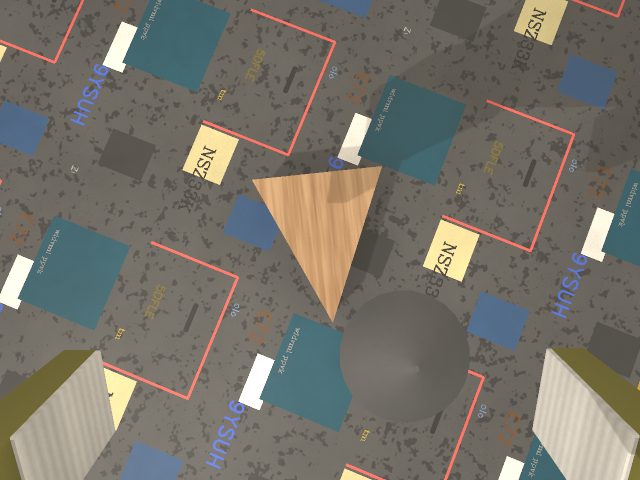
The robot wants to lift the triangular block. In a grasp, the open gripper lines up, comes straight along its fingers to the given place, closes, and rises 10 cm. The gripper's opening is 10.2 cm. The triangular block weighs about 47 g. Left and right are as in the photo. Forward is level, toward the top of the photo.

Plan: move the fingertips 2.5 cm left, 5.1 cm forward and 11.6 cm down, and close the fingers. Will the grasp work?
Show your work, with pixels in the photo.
Open fingertips: (182, 225) and (371, 224)
Their height above the table: 1.9 cm
Way in: clear.
The fingers overlap it by 1.7 cm from their tips.
Width at the pads: 5.9 cm
Once gripped, the pads press on it about 25° from head-on.
Weight: about 47 g
Center of mass: (322, 225)
The pads can hold that.
Answer: Yes

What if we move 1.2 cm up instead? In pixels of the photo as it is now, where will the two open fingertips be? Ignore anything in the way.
(78, 410) and (569, 409)

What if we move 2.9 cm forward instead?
(112, 270) and (534, 267)

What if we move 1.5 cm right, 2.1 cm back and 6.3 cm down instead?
(230, 395) and (489, 394)

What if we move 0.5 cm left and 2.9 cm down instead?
(141, 361) and (470, 360)

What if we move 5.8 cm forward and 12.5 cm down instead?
(231, 213) and (413, 212)

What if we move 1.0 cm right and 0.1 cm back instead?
(149, 397) and (580, 395)

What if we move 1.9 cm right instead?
(188, 391) and (619, 390)
